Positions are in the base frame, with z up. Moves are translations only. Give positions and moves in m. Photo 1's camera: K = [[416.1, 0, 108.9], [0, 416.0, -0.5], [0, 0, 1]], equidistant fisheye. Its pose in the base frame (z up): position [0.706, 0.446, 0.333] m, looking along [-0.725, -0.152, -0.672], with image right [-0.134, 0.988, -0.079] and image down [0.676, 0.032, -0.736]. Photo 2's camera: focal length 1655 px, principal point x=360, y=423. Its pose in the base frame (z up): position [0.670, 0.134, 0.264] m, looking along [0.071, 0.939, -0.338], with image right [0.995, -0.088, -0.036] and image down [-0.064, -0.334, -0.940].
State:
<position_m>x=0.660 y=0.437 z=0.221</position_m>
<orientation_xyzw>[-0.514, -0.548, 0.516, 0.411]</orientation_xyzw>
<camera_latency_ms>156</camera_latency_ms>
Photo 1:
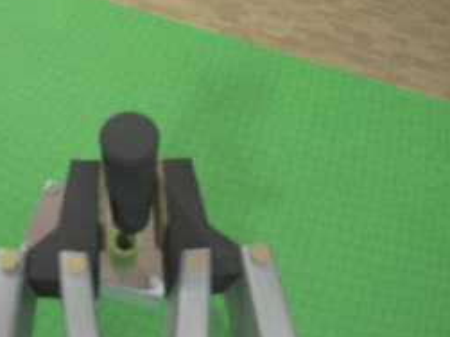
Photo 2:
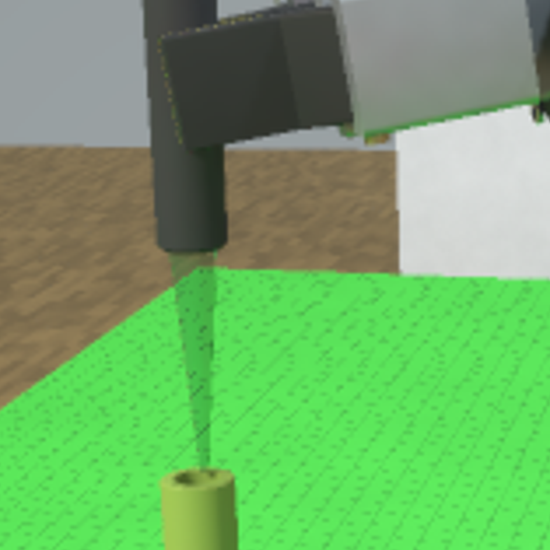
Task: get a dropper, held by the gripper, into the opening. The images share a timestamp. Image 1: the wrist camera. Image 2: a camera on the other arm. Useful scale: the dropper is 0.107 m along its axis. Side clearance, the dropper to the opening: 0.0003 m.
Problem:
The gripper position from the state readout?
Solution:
x=0.660 y=0.437 z=0.221
